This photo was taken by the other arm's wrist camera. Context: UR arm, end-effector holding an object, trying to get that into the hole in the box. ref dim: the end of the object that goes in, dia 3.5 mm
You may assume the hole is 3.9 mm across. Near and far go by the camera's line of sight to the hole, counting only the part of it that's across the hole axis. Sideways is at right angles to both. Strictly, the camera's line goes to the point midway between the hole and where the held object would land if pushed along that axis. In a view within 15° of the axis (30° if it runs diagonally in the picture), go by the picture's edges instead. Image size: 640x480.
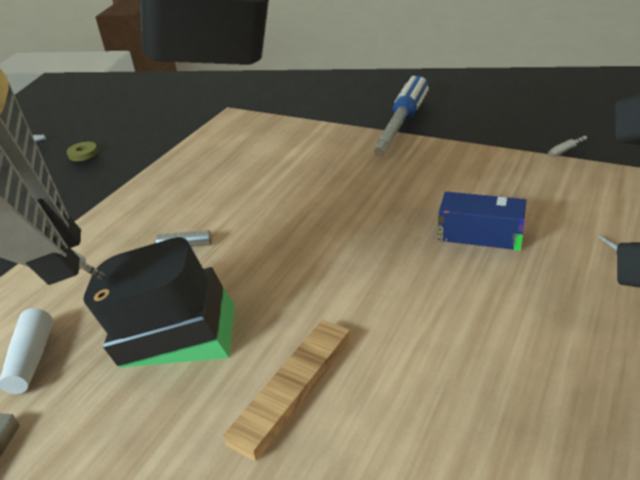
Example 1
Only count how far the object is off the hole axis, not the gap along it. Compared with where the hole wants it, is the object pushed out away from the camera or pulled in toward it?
Pushed out

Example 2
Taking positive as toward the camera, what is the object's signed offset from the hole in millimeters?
-9 mm

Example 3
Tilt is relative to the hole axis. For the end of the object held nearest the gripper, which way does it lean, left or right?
left

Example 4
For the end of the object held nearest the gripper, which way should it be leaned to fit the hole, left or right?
right

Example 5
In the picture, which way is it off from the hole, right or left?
right

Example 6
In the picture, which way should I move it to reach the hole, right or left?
left

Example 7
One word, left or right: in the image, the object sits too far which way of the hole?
right
